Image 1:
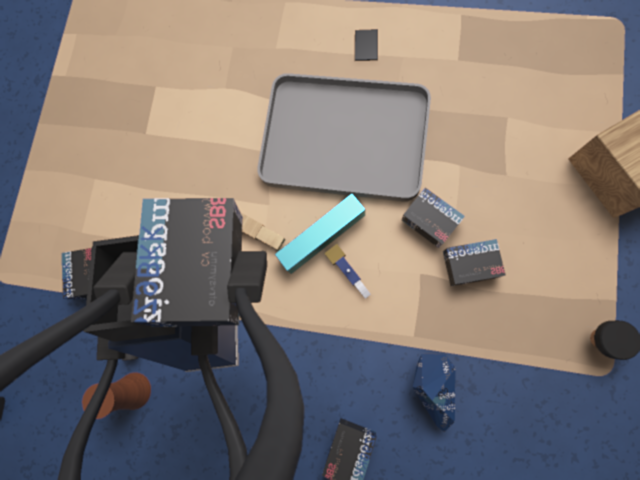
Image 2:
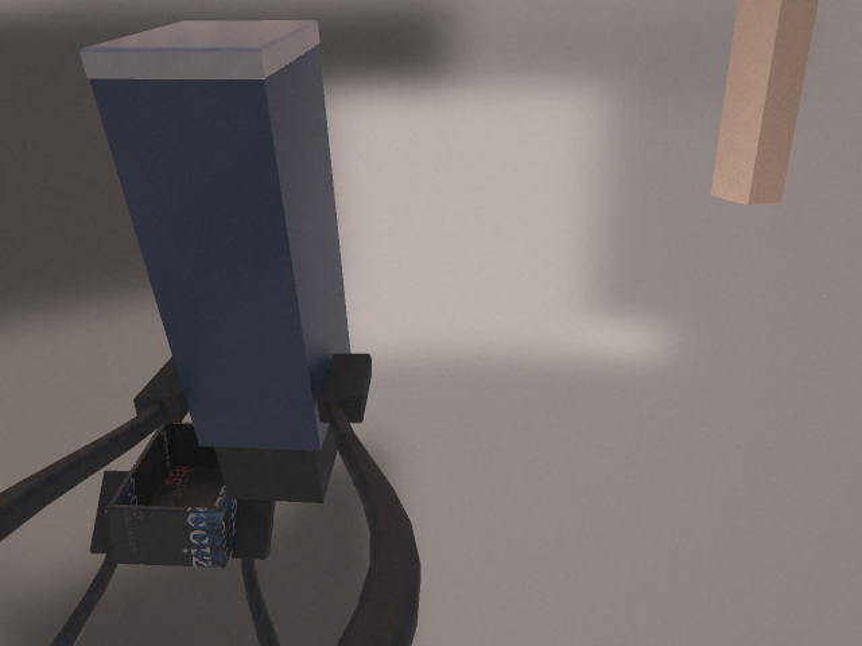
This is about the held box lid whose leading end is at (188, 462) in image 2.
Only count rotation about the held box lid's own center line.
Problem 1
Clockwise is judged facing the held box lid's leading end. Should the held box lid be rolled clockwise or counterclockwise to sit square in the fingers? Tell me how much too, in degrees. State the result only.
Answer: 0.0°
